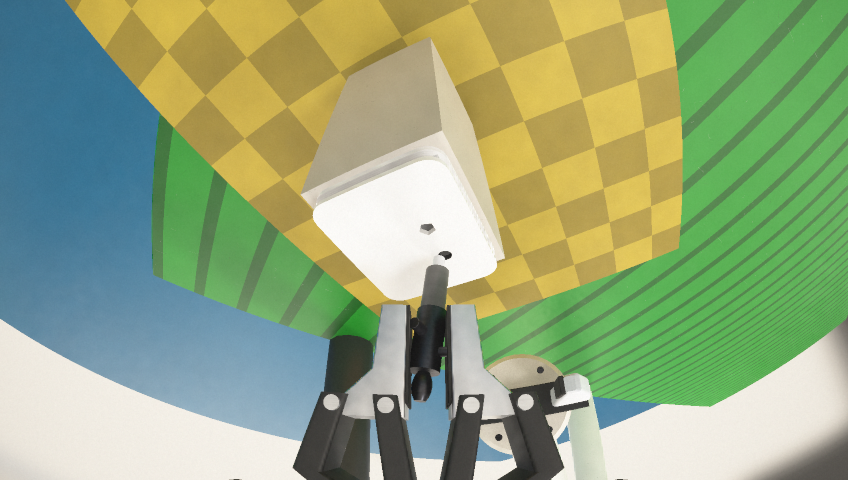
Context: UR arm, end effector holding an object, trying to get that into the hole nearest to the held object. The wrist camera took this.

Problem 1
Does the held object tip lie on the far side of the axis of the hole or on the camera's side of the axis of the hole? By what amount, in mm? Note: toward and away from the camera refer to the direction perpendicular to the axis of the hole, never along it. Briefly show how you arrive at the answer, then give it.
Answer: Leading end at [439, 258], hole at [445, 255]
Gap along the axis ≈ 0.5 mm
Pushed straight in, it lands at [439, 257]
Its miss has a component of 1.5 px away from the camera
Scale that way ≈ 1.77 px/mm
Offset = 1.5 / 1.77 = 0.8 mm
Answer: far side, 0.8 mm
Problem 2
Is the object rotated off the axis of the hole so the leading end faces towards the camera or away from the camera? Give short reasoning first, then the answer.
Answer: If it were straight, the object would be seen about 50° from end-on
It's seen about 55° from end-on
Its back end leans 55 - 50 = 5° away from the camera, so its leading end points towards the camera
Answer: towards
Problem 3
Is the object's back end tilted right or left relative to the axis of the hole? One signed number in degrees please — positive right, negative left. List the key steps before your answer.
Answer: Leading end at [439, 258]
50 mm back along its center line: [421, 392]
If it were straight, that would be at [447, 388]
The difference has a component of 27.0 px left
At about 3.38 px/mm, that's 27.0 / 3.38 = 8.0 mm
Its back end leans asin(8.0 / 50) = 9° that way, so its leading end points right
Answer: -9
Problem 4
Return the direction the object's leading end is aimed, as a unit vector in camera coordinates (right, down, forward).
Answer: [0.13, -0.79, 0.60]
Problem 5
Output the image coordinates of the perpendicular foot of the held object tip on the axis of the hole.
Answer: [445, 256]
